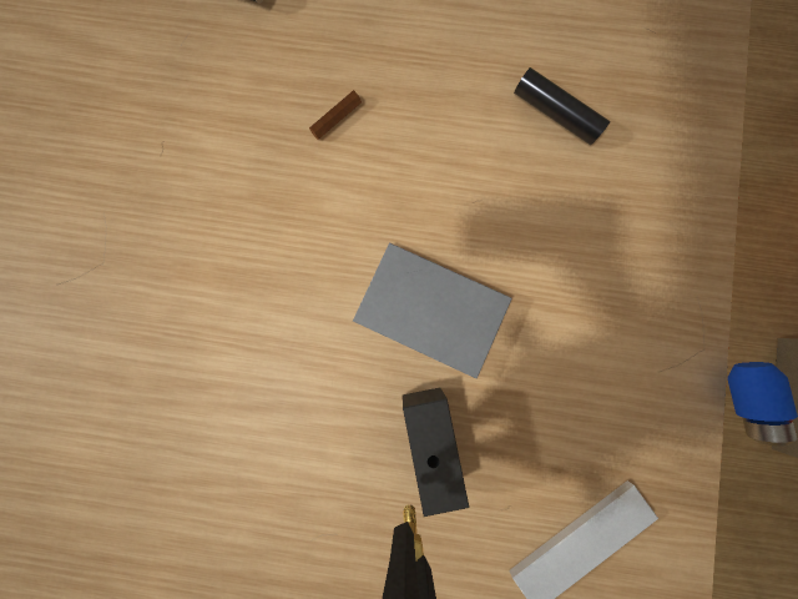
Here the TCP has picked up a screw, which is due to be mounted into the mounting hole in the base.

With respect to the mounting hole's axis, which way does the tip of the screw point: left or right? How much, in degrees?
0 deg
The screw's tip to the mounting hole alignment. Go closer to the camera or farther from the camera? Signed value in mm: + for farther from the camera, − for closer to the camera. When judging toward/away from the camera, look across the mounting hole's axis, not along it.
-10.1
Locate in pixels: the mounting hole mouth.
x=433, y=461
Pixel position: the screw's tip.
x=409, y=510
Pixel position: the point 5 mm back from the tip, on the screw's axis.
x=409, y=517
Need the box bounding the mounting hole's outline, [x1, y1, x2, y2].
[427, 455, 439, 468]
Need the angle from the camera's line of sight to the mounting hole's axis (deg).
22 deg
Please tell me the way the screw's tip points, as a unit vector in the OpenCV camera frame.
[0.00, 0.00, 1.00]
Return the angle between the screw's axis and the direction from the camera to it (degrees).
32 deg
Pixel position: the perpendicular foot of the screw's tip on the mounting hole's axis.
x=437, y=480
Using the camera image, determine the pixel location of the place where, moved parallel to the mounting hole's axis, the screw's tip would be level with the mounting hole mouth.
x=408, y=487
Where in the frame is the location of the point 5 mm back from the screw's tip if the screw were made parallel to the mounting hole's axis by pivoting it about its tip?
x=409, y=516
